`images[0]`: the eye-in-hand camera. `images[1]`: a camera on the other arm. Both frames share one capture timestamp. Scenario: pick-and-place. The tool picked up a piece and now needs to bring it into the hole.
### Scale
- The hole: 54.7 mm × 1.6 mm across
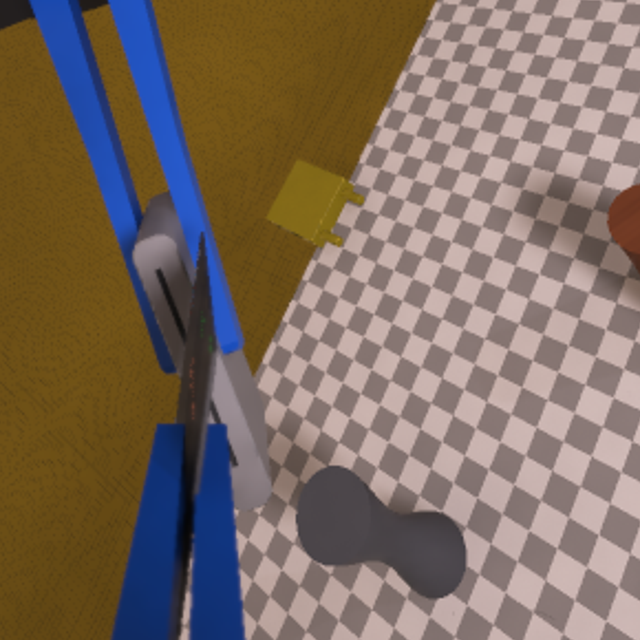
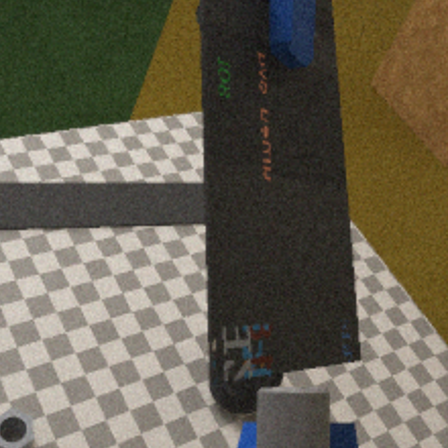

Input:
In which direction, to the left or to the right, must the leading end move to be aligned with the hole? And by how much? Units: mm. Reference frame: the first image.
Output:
2.7 mm right
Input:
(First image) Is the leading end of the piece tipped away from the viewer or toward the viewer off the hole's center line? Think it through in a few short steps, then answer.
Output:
If it were straight, the piece would be seen about 23° from end-on
It's seen about 18° from end-on
Its rear end leans 23 - 18 = 5° toward the viewer, so its leading end points away from the viewer
So: Away
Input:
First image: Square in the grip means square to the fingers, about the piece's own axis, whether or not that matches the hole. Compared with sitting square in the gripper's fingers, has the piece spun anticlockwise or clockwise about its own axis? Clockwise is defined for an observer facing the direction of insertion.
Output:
Clockwise
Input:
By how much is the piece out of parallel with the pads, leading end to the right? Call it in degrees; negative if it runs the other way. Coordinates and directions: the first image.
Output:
-2
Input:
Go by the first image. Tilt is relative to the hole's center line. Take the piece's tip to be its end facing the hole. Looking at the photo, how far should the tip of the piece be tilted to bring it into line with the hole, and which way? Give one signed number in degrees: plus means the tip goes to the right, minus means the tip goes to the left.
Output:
2°
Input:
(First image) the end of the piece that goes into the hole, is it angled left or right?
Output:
left
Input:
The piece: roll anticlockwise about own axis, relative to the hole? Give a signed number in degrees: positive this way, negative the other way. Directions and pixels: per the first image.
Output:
-29
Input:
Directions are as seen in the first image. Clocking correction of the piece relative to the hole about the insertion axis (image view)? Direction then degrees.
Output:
CCW 29 deg
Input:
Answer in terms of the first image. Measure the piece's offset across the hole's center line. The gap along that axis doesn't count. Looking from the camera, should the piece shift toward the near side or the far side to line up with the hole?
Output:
Far side
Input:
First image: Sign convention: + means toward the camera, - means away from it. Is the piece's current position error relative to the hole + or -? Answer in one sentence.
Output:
The error is +.
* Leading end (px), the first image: (188, 339)
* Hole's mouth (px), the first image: (196, 368)
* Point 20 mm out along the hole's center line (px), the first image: (194, 407)
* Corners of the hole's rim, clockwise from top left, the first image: (155, 272), (161, 270), (237, 462), (231, 465)
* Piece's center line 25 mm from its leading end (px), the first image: (188, 377)
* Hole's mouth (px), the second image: (303, 387)
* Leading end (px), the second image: (296, 371)
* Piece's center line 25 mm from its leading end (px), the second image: (288, 237)
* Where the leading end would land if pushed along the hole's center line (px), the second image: (295, 387)
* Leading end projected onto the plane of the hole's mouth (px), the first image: (188, 334)
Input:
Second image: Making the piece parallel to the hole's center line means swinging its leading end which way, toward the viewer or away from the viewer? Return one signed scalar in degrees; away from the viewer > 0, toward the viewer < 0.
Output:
-4
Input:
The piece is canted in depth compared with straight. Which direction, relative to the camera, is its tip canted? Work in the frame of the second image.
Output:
Away from the camera
